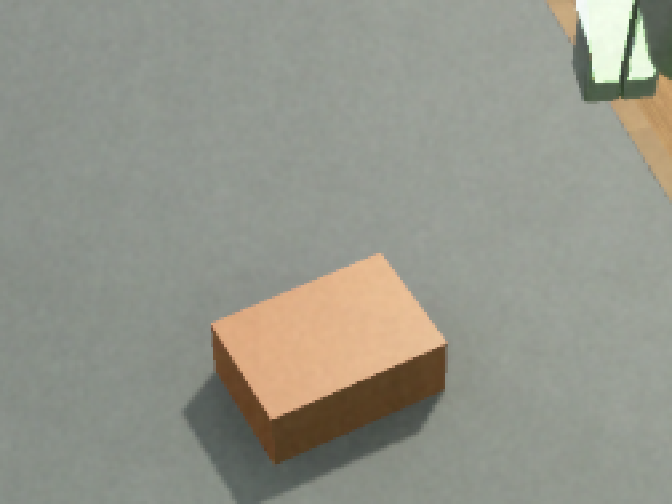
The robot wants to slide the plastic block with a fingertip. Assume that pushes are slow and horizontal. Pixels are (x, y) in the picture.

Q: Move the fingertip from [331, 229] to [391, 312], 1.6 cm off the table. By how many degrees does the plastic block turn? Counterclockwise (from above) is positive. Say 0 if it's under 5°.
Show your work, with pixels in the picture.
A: In the picture, it goes mostly down.
The center of mass is at [328, 356].
The push's line passes right of the center of mass.
Pushing down, right of the center of mass, turns it clockwise.
Answer: -31
